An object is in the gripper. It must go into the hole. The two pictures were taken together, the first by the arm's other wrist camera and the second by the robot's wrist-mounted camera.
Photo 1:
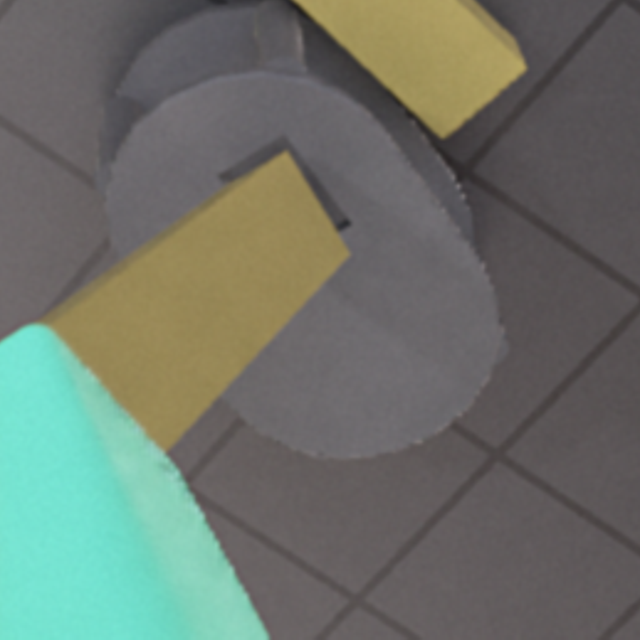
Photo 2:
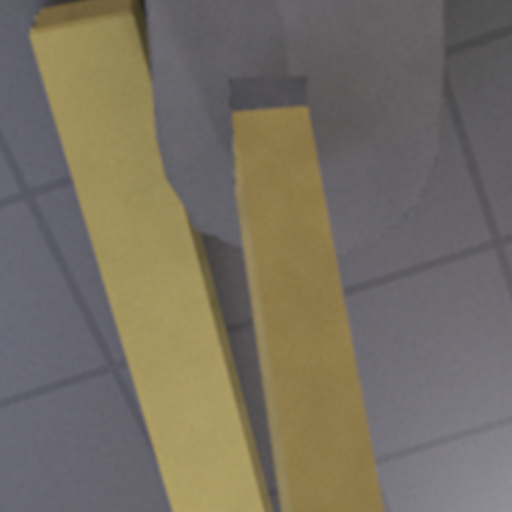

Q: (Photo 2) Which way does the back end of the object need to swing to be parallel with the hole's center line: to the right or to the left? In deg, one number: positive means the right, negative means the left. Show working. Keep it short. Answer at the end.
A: Tip at (270, 147)
30 mm back along its center line: (305, 359)
If it were straight, that would be at (271, 273)
The difference has a component of 34.4 px to the right
At about 10.32 px/mm, that's 34.4 / 10.32 = 3.3 mm
Its back end leans asin(3.3 / 30) = 6° that way, so its tip points to the left
Answer: -6
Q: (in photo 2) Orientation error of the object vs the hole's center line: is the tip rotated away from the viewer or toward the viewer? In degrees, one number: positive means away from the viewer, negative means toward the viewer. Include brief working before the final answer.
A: Tip at (270, 147)
30 mm back along its center line: (305, 359)
If it were straight, that would be at (271, 273)
The difference has a component of 96.4 px away from the viewer
At about 9.02 px/mm, that's 96.4 / 9.02 = 10.7 mm
Its back end leans asin(10.7 / 30) = 21° that way, so its tip points toward the viewer
Answer: -21
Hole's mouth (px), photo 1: (284, 200)
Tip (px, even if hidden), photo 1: (287, 219)
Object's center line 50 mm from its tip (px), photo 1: (139, 348)
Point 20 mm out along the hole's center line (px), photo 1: (295, 292)
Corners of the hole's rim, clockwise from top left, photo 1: (217, 175), (284, 134), (352, 224), (285, 264)
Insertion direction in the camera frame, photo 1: [0.10, -0.32, 0.94]
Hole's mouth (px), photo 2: (270, 131)
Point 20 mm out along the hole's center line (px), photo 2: (270, 207)
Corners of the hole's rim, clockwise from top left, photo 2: (229, 77), (306, 76), (309, 182), (234, 184)
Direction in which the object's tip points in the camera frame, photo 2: [-0.15, -0.79, 0.59]
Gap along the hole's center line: 4.6 mm
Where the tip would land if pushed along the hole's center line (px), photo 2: (270, 131)
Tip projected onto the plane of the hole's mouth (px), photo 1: (284, 199)
